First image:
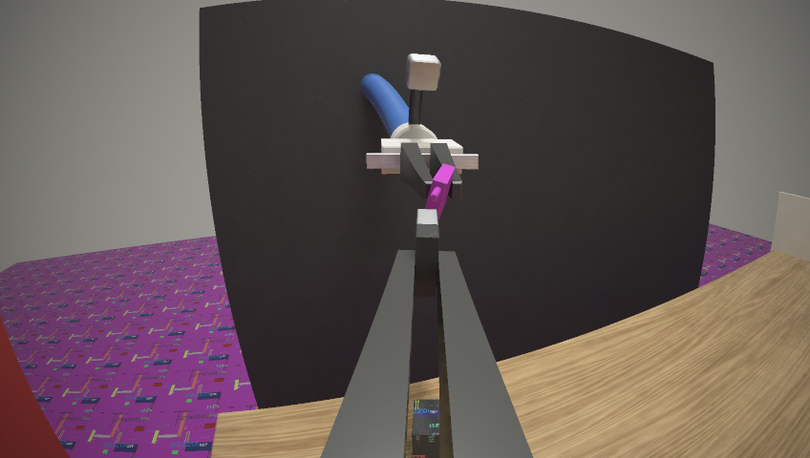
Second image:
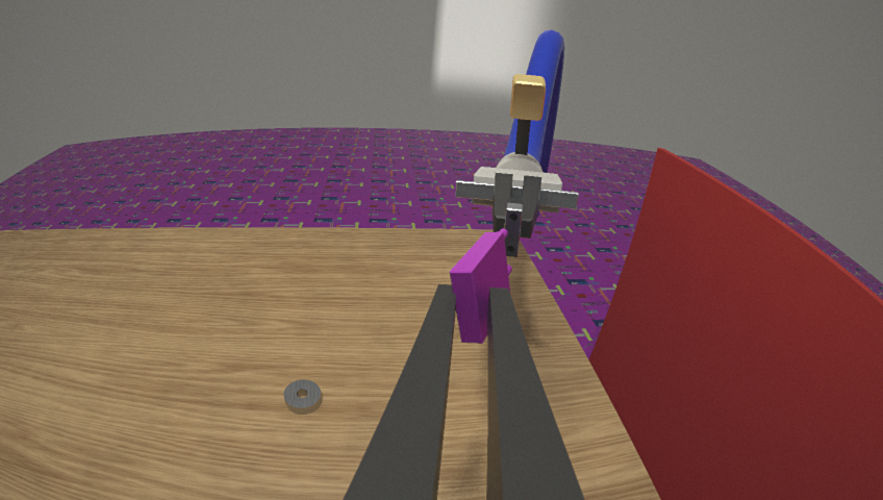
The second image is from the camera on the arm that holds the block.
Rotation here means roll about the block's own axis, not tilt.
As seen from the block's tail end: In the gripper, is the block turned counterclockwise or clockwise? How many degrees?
Counterclockwise, 12 deg
